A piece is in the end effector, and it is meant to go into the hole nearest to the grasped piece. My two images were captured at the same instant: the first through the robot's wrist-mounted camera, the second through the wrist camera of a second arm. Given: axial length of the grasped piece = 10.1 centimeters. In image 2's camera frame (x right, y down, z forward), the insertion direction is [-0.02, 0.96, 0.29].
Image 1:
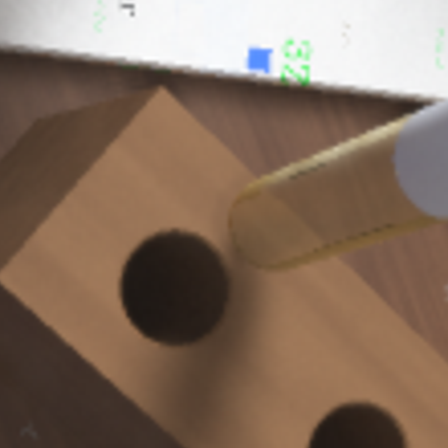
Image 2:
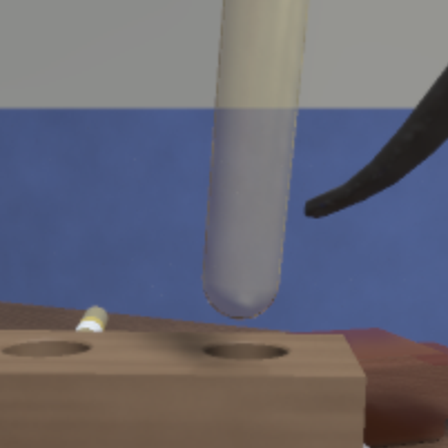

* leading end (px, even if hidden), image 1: (260, 229)
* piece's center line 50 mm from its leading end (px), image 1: (444, 162)
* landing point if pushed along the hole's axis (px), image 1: (238, 231)
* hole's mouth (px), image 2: (246, 349)
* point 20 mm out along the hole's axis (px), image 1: (241, 286)
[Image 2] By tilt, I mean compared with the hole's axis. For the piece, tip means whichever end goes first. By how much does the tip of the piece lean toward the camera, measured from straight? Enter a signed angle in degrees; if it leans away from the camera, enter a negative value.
-3°
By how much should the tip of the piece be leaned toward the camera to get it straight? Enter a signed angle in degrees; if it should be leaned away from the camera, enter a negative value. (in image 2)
3°
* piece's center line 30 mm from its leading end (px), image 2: (257, 92)
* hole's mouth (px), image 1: (176, 289)
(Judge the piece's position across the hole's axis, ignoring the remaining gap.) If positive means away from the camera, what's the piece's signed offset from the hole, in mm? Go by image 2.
-10.1 mm
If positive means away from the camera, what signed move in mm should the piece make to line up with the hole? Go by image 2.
+10.1 mm
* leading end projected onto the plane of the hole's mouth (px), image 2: (237, 364)
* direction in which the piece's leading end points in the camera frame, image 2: [-0.11, 0.94, 0.33]
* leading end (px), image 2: (237, 317)
